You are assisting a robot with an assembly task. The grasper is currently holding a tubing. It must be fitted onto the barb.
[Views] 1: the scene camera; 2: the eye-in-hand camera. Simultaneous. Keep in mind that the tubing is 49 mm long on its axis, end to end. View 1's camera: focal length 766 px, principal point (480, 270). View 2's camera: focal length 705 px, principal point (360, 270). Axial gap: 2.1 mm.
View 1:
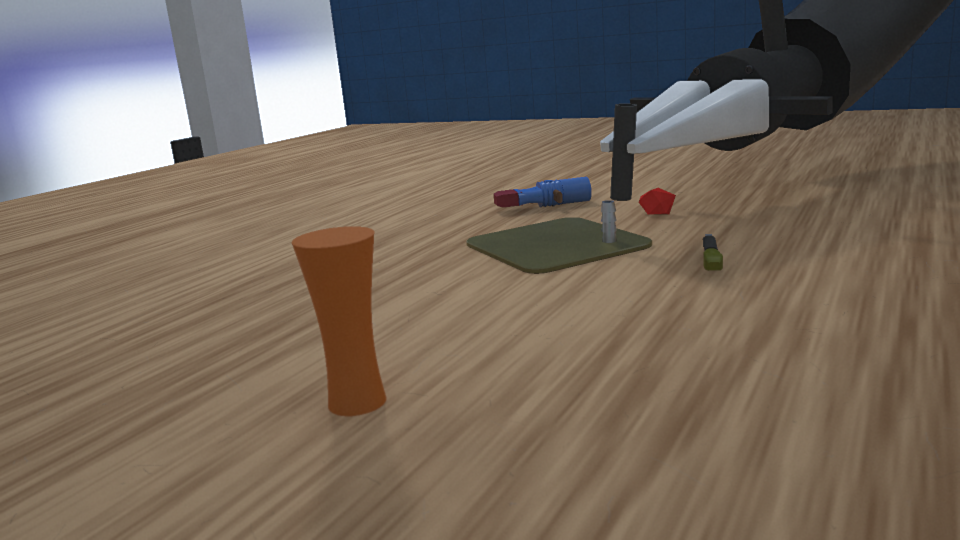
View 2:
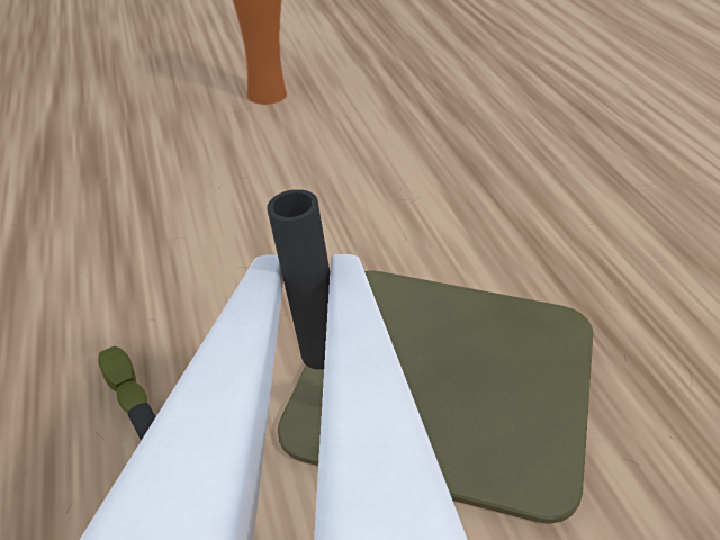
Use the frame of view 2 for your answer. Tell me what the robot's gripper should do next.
Tilt the tubing's top 5° right, pivoting on its leading end. Shift the tubing 7.6 mm right and 0.9 mm away from the camera. Then push it straight on.
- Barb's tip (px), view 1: (608, 201)
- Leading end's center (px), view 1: (620, 198)
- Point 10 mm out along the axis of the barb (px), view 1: (607, 183)
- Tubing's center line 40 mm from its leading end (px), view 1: (625, 123)
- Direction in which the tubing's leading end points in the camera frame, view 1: [0.01, 0.94, 0.34]
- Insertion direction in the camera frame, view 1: [0.08, 0.95, 0.29]
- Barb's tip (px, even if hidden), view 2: (351, 355)
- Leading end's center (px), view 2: (322, 353)
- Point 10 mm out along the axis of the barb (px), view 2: (350, 329)
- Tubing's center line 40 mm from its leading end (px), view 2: (299, 237)
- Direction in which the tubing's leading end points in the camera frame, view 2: [0.10, 0.74, 0.67]
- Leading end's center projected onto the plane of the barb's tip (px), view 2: (322, 359)
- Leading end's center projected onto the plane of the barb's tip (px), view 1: (620, 202)

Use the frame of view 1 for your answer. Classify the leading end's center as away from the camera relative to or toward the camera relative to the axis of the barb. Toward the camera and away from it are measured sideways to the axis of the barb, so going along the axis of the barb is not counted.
Toward
